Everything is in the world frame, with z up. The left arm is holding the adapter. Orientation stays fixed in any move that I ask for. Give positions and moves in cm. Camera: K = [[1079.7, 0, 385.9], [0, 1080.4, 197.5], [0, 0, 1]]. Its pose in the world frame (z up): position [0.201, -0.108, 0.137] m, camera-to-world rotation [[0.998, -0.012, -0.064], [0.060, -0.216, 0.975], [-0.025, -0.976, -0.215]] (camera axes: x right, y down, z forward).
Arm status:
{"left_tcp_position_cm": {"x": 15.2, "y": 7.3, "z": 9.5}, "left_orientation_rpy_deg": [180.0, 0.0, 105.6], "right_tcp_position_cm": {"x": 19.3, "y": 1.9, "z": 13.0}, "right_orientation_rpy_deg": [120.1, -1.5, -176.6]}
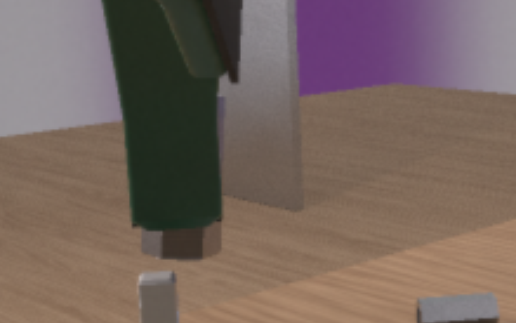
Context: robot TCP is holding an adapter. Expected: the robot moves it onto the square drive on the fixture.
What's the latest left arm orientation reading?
[180.0, 0.0, 105.6]
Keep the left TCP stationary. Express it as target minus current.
{"x": 0.0, "y": 0.0, "z": 0.0}
